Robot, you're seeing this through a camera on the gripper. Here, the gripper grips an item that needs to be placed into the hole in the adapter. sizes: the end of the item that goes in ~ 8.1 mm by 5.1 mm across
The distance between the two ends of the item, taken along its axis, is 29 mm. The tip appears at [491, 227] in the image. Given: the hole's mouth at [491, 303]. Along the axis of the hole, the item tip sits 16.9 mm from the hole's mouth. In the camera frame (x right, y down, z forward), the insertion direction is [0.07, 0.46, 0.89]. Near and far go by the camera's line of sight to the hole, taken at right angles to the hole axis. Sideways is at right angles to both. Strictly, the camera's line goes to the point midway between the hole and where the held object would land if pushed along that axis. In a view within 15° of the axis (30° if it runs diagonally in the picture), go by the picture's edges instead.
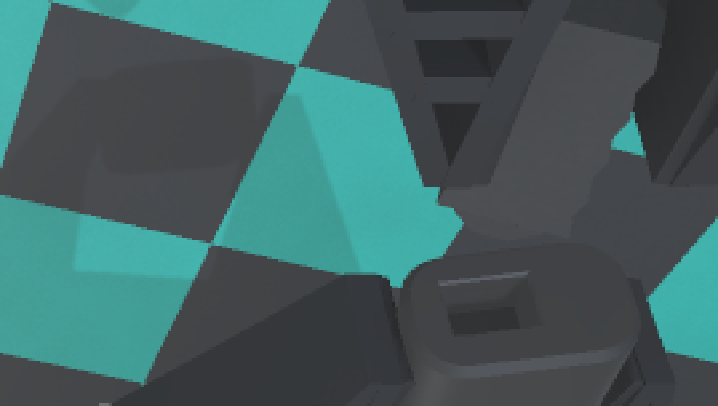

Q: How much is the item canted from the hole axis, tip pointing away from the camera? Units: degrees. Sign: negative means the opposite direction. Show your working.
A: Tip at [491, 227]
20 mm back along its center line: [556, 76]
If it were straight, that would be at [541, 84]
The difference has a component of 13.0 px away from the camera
At about 9.57 px/mm, that's 13.0 / 9.57 = 1.4 mm
Its tail end leans asin(1.4 / 20) = 4° that way, so its tip points toward the camera
Final answer: -4
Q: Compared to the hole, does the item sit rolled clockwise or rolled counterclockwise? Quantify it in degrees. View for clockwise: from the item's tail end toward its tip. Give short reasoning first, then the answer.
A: Across its tip, its midline runs from [473, 222] to [510, 232]
Matched to the hole, that would run from [473, 229] to [509, 226]
So it's rolled about 25° clockwise
Final answer: clockwise, 25°
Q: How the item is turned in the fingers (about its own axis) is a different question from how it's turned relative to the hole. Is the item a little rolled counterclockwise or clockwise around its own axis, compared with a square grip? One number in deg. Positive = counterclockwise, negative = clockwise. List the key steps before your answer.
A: Across its tip, its midline runs from [473, 222] to [510, 232]
Square in the fingers, that would run from [473, 227] to [510, 227]
So it's rolled about 20° clockwise
Final answer: -20
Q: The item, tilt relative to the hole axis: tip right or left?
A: left
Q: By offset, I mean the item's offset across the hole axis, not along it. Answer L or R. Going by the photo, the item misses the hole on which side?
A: L
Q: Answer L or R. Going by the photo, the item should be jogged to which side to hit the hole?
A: R
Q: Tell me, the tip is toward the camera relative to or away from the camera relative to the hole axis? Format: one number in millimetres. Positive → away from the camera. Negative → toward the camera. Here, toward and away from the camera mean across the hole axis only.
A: -3.2
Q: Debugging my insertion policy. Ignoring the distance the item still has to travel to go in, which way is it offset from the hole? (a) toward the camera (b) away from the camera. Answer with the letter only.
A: a
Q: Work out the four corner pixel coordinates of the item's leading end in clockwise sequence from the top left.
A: [475, 214], [512, 223], [508, 241], [471, 231]
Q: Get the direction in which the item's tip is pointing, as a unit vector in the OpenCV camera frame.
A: [0.00, 0.50, 0.87]
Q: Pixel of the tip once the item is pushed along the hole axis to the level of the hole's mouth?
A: [459, 321]
